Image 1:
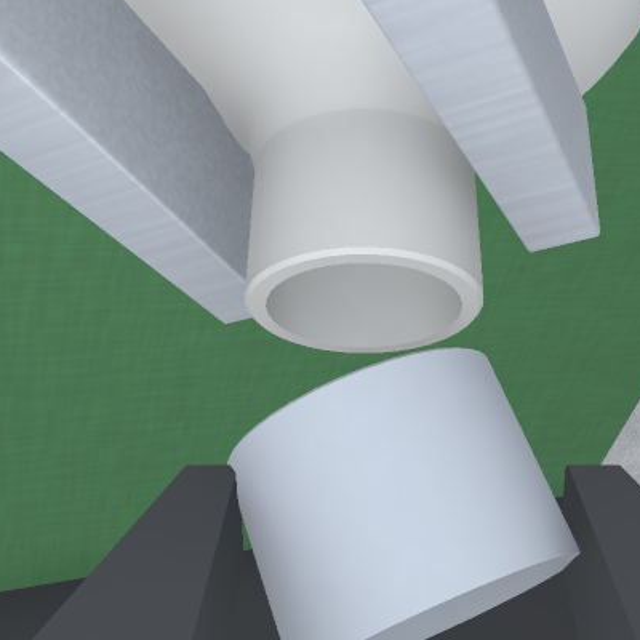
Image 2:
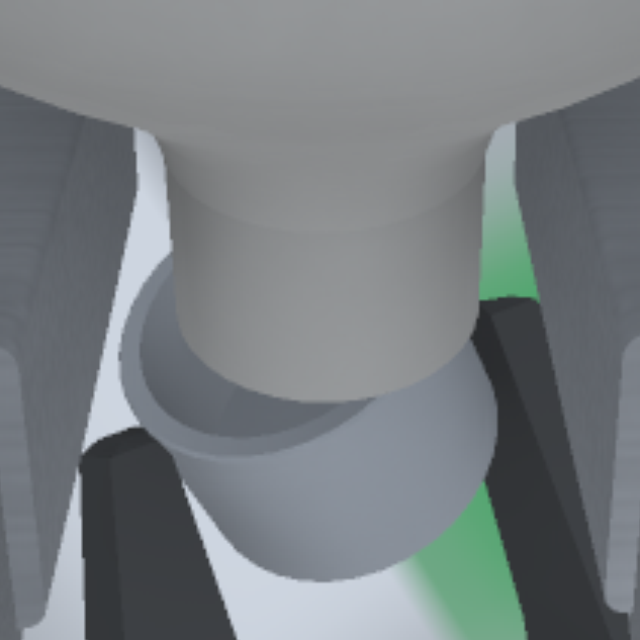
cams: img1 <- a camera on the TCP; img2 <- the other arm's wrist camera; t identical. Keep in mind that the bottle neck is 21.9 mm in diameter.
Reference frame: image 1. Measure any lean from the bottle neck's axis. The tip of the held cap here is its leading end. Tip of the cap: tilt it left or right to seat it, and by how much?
Right by 22°
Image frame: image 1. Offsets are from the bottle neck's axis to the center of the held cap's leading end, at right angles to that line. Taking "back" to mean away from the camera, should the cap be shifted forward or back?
forward
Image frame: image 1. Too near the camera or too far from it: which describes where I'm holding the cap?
Too far from it.
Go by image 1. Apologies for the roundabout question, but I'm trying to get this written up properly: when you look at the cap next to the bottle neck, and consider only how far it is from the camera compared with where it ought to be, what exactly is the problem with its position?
It's too far from the camera
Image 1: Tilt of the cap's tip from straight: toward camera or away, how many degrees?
Toward, 2°
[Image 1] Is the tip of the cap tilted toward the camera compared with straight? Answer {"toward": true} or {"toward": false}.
{"toward": true}
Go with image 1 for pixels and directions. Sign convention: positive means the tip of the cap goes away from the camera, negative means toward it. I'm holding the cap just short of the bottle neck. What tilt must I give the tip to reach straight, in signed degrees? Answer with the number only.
2
